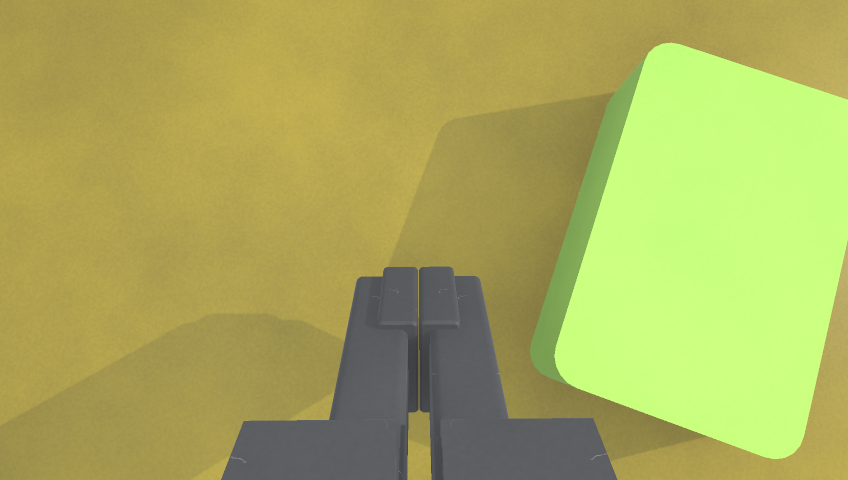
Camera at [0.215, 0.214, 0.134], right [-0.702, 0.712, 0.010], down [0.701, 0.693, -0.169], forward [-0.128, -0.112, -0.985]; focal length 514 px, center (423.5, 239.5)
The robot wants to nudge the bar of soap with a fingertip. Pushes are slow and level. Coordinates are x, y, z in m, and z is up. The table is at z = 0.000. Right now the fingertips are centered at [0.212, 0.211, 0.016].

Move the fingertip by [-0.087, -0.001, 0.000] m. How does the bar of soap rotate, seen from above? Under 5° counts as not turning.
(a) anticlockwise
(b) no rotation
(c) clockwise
c

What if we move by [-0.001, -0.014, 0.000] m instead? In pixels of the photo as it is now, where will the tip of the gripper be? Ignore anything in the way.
[379, 264]

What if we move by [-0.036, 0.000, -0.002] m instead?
[523, 202]

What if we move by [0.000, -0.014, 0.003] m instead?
[373, 264]
